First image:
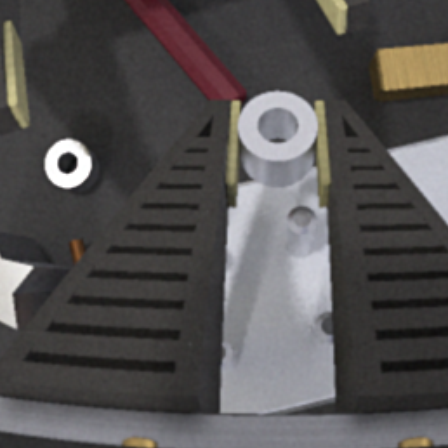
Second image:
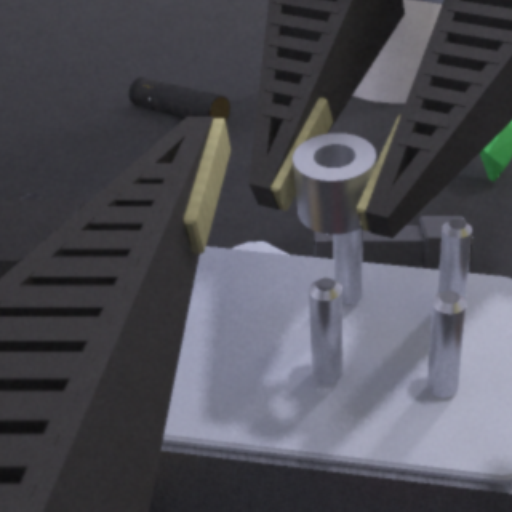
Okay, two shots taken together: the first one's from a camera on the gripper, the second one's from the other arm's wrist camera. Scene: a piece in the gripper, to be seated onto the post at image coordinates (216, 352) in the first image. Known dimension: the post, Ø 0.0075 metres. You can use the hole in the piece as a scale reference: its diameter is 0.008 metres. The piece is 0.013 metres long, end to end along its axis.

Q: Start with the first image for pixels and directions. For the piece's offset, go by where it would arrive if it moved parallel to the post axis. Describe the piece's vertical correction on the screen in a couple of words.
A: Move it down

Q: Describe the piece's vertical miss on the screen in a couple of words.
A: Too far up

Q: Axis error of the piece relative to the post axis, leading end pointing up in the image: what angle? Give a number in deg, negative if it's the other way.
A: -4

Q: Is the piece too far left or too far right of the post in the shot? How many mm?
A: Right, 14.3 mm

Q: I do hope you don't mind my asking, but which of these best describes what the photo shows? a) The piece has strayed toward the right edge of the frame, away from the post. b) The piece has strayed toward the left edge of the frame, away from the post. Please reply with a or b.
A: a
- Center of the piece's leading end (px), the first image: (277, 154)
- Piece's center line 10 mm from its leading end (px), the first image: (277, 132)
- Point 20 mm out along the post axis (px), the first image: (207, 345)
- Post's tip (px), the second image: (457, 224)
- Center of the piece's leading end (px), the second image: (337, 209)
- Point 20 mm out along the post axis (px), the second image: (463, 155)
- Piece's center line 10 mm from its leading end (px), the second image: (335, 168)
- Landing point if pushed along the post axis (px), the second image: (338, 309)
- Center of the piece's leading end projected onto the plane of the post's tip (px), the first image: (277, 193)
